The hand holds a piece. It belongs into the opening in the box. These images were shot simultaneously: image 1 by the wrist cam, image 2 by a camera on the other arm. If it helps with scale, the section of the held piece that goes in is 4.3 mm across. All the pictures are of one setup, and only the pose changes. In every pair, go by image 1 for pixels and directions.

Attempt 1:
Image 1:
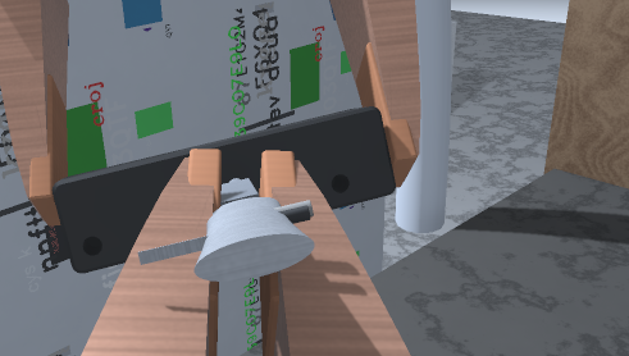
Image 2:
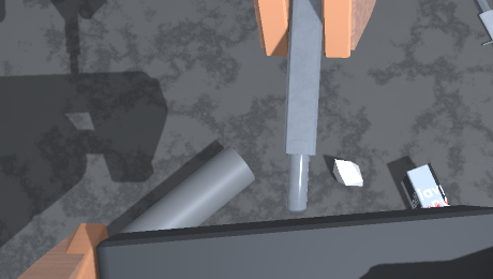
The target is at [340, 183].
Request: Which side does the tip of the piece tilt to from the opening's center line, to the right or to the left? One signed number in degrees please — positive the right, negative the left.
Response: 7

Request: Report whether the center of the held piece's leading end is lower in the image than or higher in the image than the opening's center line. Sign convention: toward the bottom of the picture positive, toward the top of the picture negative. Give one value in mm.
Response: 0.4

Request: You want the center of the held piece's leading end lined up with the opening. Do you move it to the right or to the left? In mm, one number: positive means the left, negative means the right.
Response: -26.9

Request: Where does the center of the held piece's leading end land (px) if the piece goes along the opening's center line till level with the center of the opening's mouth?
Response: [235, 186]

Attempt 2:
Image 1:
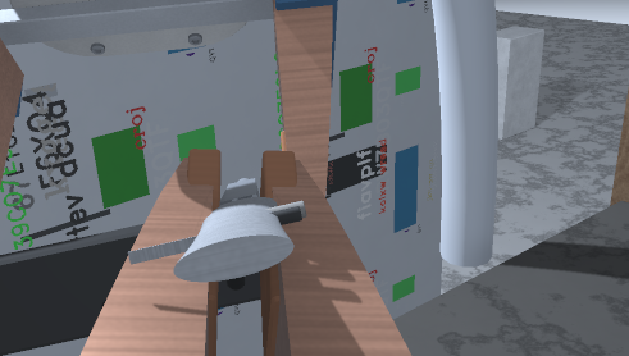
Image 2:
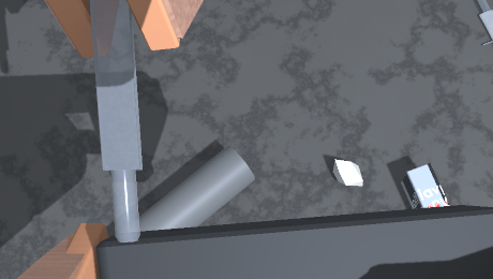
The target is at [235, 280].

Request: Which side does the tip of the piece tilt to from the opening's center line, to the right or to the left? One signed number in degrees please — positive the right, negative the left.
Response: 2

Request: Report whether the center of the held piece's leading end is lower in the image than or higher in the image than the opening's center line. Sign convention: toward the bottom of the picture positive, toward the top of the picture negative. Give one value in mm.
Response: -23.5

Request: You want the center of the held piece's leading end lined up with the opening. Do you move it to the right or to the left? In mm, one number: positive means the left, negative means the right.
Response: 2.2

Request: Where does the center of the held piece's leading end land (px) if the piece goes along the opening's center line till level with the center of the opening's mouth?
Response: [244, 186]

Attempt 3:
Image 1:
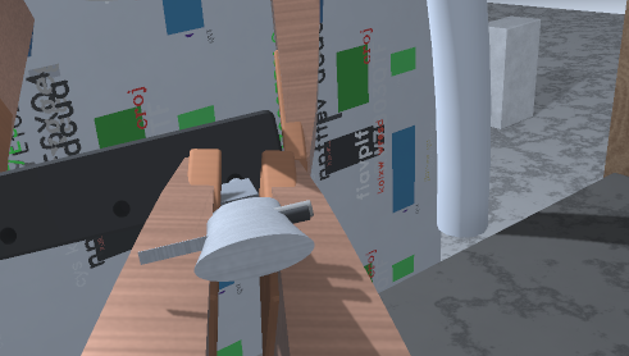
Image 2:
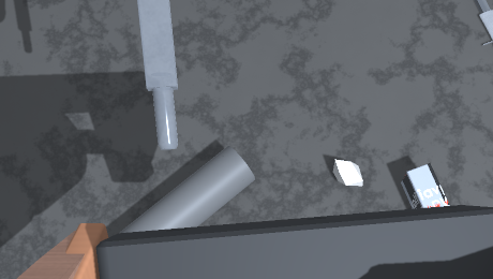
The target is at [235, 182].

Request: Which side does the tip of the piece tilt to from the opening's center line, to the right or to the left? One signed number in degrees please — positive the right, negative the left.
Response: 0

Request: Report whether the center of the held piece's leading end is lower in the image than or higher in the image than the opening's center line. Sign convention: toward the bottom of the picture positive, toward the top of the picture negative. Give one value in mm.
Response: 0.0

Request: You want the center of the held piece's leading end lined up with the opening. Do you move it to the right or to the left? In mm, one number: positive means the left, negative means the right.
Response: 0.0

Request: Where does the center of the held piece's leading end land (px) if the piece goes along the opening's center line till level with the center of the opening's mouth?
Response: [235, 182]

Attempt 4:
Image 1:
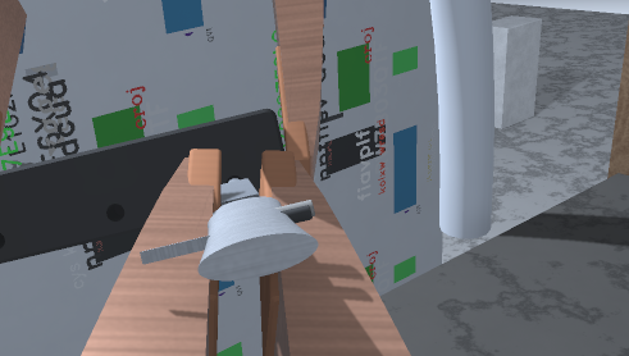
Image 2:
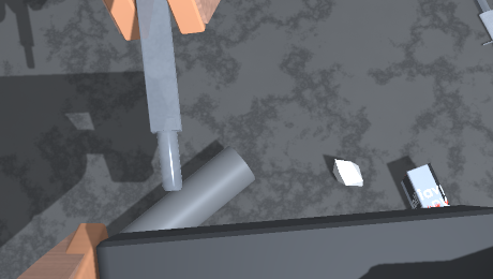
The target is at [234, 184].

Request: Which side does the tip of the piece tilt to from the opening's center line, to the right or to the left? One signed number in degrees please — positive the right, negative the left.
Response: 0

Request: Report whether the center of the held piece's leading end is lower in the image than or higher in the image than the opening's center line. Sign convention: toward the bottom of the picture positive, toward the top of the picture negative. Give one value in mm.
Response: 0.0

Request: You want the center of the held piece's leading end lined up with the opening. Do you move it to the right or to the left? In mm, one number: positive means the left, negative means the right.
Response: 0.0

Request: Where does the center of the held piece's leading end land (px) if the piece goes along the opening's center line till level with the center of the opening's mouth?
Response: [234, 184]
